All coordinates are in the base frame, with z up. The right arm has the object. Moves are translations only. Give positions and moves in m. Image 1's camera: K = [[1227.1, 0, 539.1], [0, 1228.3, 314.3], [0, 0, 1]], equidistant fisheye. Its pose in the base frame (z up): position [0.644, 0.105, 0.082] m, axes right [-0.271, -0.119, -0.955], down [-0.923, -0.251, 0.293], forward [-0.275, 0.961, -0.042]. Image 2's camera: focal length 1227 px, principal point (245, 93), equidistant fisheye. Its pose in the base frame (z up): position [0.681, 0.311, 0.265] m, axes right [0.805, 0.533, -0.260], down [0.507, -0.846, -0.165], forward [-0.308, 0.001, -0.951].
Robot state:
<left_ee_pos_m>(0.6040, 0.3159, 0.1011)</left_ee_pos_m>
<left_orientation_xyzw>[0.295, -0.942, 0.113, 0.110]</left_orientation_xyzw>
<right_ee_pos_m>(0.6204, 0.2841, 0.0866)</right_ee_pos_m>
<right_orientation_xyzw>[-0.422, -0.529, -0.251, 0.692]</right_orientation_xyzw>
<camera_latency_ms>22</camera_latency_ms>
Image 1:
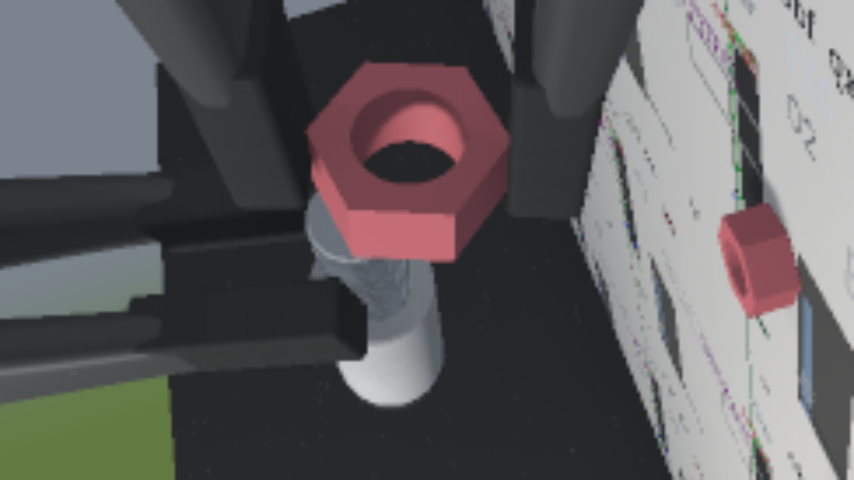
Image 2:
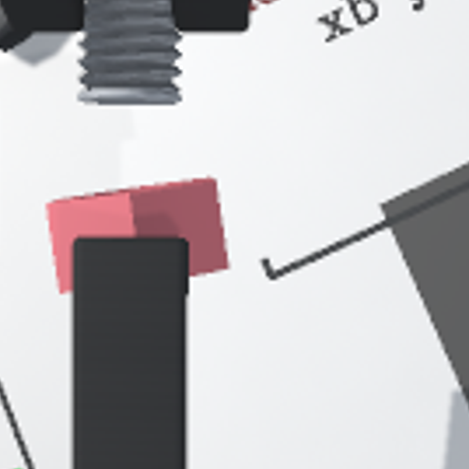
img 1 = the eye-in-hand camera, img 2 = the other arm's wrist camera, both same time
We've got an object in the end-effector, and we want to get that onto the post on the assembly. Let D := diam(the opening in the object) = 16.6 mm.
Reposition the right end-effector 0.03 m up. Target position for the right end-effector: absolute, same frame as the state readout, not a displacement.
(0.6204, 0.2841, 0.1166)
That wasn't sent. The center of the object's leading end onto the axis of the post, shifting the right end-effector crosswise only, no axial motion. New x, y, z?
(0.6233, 0.2849, 0.0962)
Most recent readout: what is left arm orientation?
[0.295, -0.942, 0.113, 0.110]
